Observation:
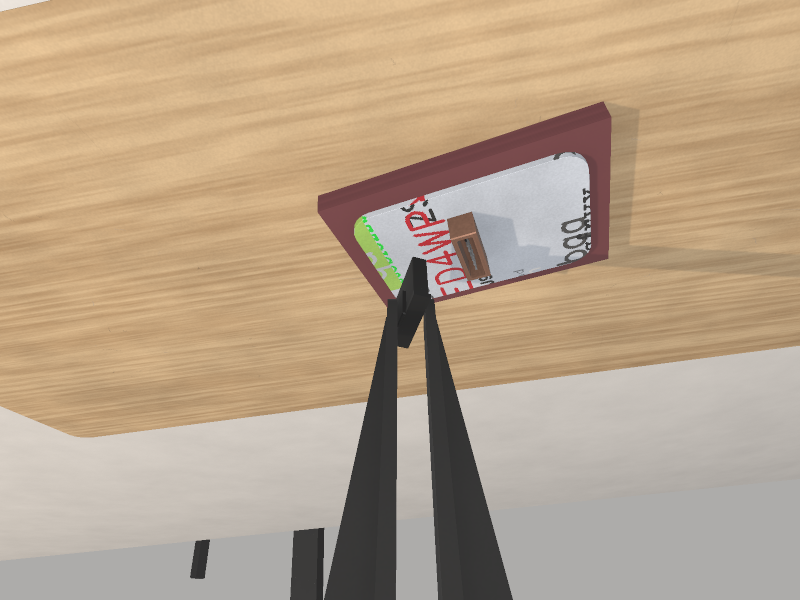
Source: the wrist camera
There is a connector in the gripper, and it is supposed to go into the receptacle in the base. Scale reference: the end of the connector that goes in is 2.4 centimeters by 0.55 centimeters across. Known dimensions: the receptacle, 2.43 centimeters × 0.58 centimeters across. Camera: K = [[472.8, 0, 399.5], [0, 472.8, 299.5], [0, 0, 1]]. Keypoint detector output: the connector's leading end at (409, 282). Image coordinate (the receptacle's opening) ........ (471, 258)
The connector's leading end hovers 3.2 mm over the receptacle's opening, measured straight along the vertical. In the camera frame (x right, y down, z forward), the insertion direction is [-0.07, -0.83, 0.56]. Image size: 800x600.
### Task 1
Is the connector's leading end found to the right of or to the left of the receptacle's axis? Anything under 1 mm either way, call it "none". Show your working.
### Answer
Leading end at (409, 282), receptacle at (471, 258)
Gap along the axis ≈ 3.2 mm
Pushed straight in, it lands at (409, 275)
Its miss has a component of 64.5 px left
Scale that way ≈ 2.63 px/mm
Offset = 64.5 / 2.63 = 24.5 mm
Answer: Left

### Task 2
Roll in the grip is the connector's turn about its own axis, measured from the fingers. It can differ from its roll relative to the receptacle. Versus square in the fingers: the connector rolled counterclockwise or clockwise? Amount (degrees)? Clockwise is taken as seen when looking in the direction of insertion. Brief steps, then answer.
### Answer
Across its leading end, its midline runs from (403, 280) to (416, 283)
Square in the fingers, that would run from (402, 282) to (417, 282)
So it's rolled about 17° clockwise
Answer: 17 deg clockwise

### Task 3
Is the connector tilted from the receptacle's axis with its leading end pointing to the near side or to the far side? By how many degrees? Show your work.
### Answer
Leading end at (409, 282)
20 mm back along its center line: (410, 317)
If it were straight, that would be at (414, 326)
The difference has a component of 7.9 px to the near side
At about 1.46 px/mm, that's 7.9 / 1.46 = 5.4 mm
Its rear end leans asin(5.4 / 20) = 16° that way, so its leading end points to the far side
Answer: 16 deg to the far side

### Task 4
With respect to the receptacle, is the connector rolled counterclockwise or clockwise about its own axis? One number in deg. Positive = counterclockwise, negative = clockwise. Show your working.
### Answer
Across its leading end, its midline runs from (403, 280) to (416, 283)
Matched to the receptacle, that would run from (403, 284) to (416, 280)
So it's rolled about 37° clockwise
Answer: -37

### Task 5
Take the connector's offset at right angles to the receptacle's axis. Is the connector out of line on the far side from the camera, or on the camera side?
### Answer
On the far side from the camera, 4.3 mm.

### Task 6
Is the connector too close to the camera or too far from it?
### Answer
Too far
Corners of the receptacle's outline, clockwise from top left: (456, 241), (472, 237), (485, 274), (471, 278)
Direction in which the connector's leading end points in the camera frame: [0.00, -0.65, 0.76]
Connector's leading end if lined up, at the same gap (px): (473, 265)
